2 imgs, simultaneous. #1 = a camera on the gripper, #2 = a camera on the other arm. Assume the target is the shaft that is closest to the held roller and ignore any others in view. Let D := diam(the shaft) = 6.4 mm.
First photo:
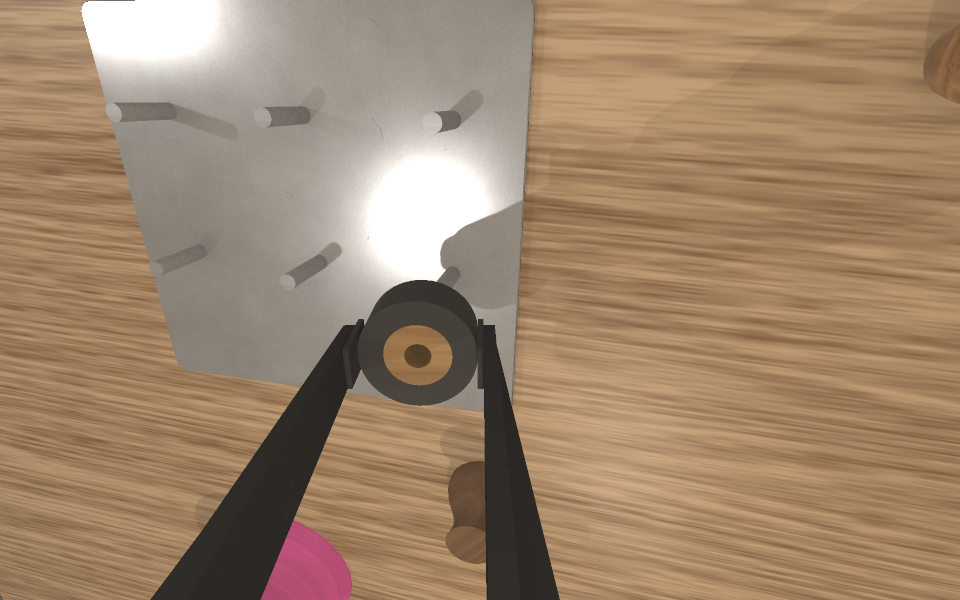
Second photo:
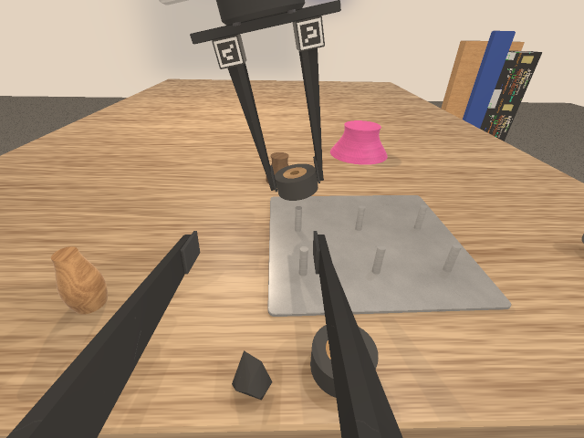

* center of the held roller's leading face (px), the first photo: (424, 329)
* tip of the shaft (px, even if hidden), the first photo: (435, 296)
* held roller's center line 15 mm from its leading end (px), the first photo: (418, 351)
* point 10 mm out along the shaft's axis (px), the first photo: (427, 308)
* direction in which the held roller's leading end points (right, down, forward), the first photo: [0.00, -0.40, 0.92]
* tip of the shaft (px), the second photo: (298, 207)
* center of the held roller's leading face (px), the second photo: (298, 190)
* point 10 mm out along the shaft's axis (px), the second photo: (299, 198)
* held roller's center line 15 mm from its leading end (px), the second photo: (295, 175)
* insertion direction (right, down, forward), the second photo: [-0.02, 0.83, 0.55]
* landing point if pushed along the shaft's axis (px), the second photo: (297, 204)
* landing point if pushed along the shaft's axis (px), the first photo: (436, 311)
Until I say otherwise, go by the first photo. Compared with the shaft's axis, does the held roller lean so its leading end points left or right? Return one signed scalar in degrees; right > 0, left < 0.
-11
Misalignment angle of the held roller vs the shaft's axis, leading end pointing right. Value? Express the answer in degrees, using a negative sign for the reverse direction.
-11
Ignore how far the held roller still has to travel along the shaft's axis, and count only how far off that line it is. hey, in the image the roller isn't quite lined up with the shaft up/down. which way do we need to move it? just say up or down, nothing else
up
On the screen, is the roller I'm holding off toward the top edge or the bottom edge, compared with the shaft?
bottom
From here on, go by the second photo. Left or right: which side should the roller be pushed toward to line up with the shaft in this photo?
right
